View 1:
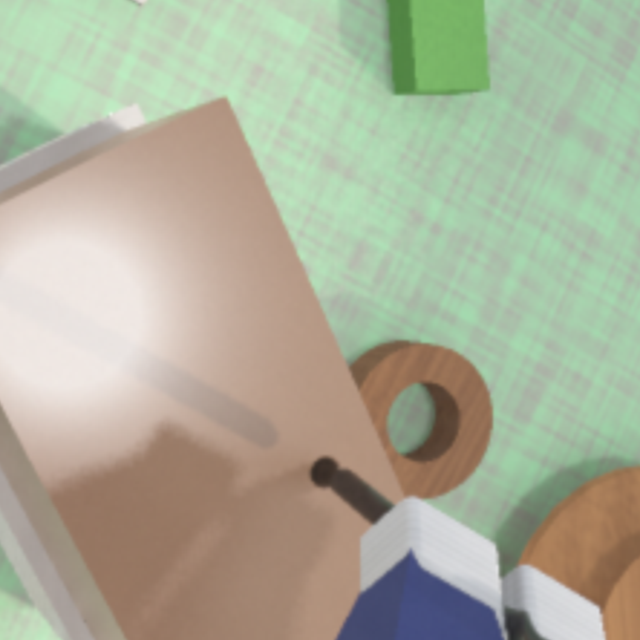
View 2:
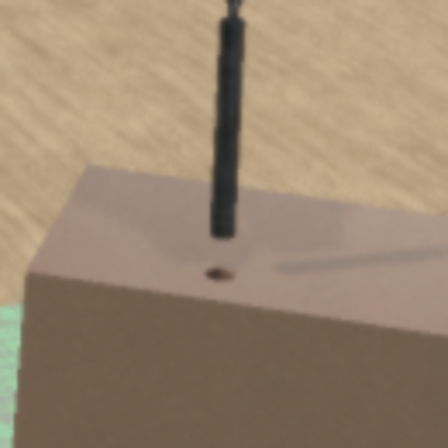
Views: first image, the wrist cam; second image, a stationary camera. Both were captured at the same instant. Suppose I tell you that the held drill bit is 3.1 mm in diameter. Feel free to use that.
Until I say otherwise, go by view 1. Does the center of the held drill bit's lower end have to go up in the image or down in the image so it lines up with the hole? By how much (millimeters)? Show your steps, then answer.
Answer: Leading end at [342, 481], hole at [325, 472]
Gap along the axis ≈ 4.9 mm
Pushed straight in, it lands at [325, 474]
Its miss has a component of 1.7 px down in the image
Scale that way ≈ 8.88 px/mm
Offset = 1.7 / 8.88 = 0.2 mm
Final answer: Up, 0.2 mm
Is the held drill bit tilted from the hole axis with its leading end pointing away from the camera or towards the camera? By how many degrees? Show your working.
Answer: Leading end at [342, 481]
30 mm back along its center line: [449, 569]
If it were straight, that would be at [473, 534]
The difference has a component of 7.3 px towards the camera
At about 9.57 px/mm, that's 7.3 / 9.57 = 0.8 mm
Its tail end leans asin(0.8 / 30) = 2° that way, so its leading end points away from the camera
Final answer: Away, 2 degrees
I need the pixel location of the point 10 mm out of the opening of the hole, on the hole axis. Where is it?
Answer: [361, 487]
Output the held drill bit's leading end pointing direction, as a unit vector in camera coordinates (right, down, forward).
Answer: [-0.32, -0.38, 0.87]
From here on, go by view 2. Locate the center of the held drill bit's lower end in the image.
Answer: [222, 236]
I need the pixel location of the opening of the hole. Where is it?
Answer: [220, 274]
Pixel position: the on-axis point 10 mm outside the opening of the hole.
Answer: [227, 198]
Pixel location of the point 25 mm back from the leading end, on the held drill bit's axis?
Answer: [232, 33]
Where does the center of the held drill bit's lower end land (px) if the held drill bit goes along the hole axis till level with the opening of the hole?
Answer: [218, 273]
